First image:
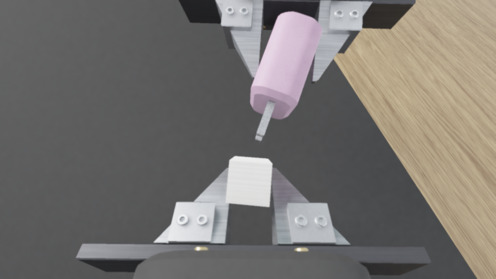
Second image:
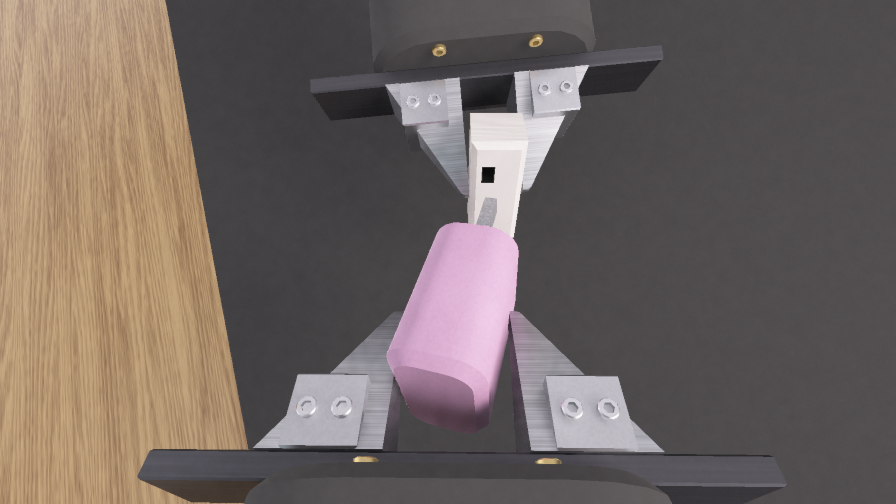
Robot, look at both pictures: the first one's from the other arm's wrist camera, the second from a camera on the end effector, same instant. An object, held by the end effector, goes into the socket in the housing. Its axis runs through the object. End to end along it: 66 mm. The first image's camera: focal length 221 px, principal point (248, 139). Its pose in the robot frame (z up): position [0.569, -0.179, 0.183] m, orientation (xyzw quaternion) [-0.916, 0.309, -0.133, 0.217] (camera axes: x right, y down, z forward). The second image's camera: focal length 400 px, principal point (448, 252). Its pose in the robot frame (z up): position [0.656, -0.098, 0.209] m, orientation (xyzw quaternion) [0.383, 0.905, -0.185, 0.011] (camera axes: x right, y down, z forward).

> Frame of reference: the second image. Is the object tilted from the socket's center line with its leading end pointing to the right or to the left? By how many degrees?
15 degrees right
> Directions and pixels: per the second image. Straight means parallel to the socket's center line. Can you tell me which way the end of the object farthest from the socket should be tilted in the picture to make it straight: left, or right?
Right
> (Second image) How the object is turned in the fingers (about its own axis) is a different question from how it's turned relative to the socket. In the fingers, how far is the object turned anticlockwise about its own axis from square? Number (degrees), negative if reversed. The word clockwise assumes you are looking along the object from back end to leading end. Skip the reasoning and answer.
+4
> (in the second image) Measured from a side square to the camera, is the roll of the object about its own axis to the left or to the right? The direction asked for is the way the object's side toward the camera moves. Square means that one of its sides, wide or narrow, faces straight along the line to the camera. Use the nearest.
left
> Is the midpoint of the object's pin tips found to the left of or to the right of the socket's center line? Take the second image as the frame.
right
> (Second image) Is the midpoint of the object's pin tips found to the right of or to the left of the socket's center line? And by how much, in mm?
1.1 mm right
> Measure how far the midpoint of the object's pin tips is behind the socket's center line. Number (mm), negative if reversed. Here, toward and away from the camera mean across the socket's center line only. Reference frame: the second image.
+2.9
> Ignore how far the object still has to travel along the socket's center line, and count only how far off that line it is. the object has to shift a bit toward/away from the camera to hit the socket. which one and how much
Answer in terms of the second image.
toward, 2.9 mm
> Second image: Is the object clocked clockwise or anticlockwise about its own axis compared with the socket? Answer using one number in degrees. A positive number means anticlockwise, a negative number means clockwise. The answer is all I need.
+4
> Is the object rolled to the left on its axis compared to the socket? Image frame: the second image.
yes
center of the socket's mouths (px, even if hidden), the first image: (259, 159)
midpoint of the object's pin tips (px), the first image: (258, 138)
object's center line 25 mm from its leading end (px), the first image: (273, 98)
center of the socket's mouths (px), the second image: (486, 198)
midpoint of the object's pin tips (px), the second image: (491, 226)
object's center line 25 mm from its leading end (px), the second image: (475, 280)
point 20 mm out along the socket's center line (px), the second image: (489, 237)
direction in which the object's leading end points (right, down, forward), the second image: [0.28, -0.73, 0.62]
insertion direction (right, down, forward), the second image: [0.01, -0.75, 0.67]
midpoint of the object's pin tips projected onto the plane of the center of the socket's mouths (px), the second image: (489, 204)
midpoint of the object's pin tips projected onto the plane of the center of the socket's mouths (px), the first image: (257, 159)
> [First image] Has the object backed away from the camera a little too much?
Yes
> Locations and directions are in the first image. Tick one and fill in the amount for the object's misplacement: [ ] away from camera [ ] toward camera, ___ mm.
Away from camera, 2.8 mm
